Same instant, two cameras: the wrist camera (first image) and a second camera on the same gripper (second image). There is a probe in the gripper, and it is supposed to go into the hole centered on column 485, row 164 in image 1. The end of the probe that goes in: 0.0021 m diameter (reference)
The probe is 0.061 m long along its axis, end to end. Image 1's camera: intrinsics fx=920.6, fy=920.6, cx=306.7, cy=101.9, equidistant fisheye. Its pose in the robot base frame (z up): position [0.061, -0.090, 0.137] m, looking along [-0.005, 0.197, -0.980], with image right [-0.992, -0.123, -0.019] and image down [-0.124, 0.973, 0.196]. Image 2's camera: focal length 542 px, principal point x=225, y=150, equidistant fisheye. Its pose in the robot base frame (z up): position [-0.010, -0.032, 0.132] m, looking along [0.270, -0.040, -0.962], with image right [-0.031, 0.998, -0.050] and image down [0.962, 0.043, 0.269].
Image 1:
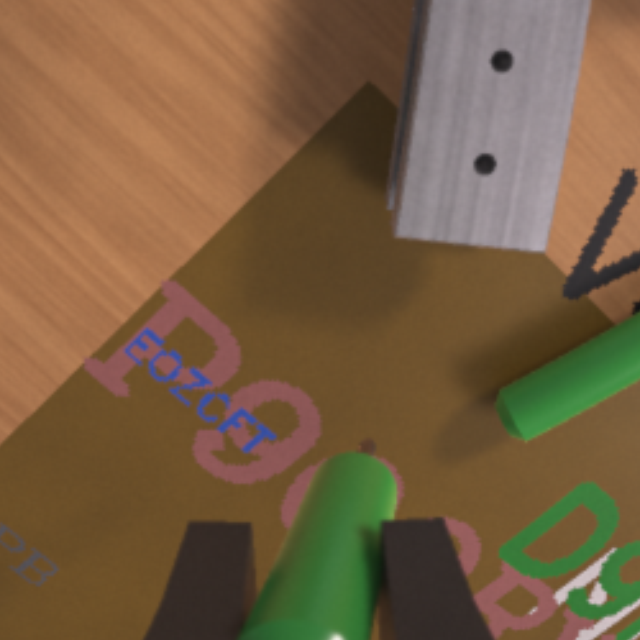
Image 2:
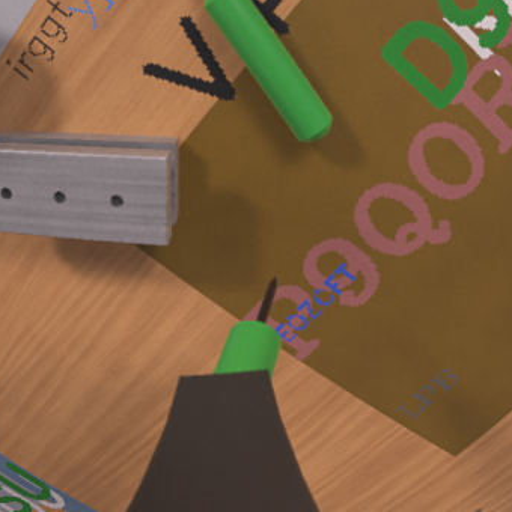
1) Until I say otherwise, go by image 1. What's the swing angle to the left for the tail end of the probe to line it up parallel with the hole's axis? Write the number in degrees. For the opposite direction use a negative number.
-4

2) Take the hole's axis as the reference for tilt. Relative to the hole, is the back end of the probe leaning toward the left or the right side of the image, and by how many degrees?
Toward the left side, 4 degrees
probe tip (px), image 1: x=369, y=438
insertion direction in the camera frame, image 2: [0.05, -0.27, 0.96]

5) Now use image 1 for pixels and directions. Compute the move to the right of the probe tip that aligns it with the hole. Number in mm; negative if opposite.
24

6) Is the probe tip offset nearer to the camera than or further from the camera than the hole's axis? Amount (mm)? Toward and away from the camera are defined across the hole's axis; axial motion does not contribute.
further, 30 mm

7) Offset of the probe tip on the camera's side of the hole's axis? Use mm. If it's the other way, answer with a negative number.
-30
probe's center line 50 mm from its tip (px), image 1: x=312, y=621
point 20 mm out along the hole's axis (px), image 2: x=92, y=237
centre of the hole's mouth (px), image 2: x=116, y=201
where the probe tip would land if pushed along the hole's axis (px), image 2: x=274, y=252
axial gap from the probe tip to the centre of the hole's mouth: 12 mm
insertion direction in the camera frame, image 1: [0.02, -0.20, 0.98]

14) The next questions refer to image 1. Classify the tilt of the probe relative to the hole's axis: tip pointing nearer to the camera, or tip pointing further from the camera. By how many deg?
further, 15 degrees

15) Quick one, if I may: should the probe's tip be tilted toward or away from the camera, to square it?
Toward
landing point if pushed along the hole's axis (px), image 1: x=366, y=396
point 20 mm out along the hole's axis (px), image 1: x=514, y=210
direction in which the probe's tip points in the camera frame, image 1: [0.16, 0.04, 0.99]
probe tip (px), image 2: x=275, y=276
